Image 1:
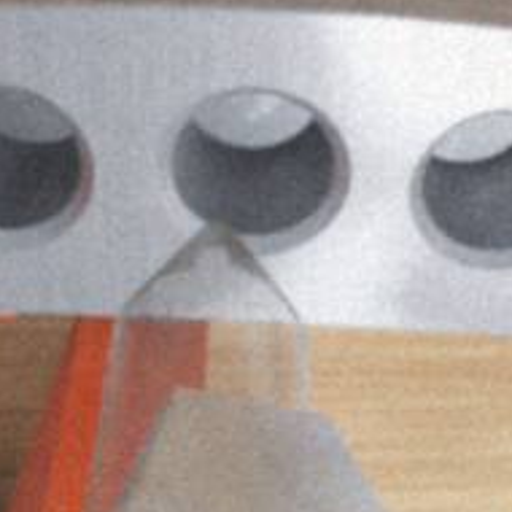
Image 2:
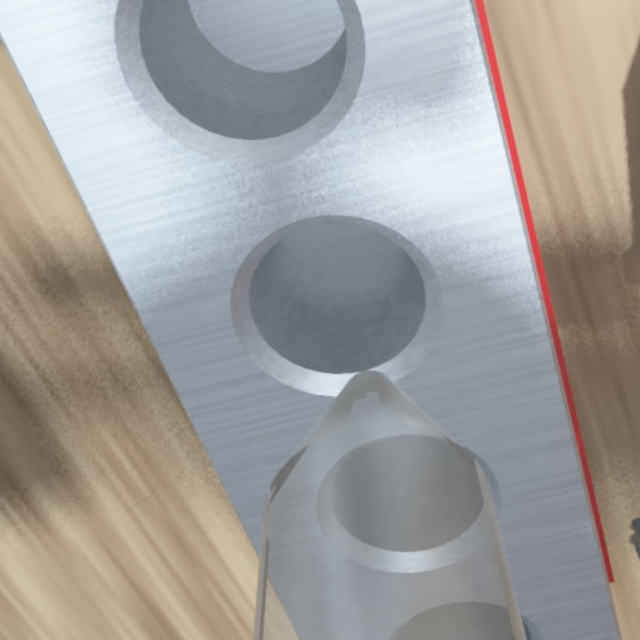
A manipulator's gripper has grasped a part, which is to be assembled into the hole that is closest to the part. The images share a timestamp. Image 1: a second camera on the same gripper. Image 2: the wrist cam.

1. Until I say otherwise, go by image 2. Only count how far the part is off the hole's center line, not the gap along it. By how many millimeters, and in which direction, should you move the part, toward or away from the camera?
3.1 mm toward the camera
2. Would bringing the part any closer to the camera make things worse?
No
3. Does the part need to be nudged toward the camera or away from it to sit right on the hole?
Toward it
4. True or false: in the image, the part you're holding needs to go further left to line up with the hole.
True
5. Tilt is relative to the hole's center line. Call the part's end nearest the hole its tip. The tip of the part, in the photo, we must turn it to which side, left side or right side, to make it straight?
right
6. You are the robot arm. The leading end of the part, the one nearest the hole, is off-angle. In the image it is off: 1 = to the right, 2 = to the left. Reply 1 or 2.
2
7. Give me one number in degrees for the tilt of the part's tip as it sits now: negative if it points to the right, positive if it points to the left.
+3°
